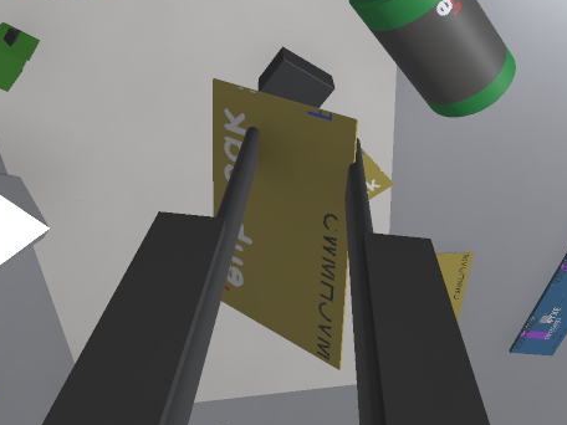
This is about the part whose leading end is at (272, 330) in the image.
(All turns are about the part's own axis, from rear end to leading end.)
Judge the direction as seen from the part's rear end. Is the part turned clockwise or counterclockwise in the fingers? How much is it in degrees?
31° clockwise

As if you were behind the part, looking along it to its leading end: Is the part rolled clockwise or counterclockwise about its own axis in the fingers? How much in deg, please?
31° clockwise

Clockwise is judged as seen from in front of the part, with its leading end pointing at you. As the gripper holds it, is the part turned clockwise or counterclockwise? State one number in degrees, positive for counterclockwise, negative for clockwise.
31
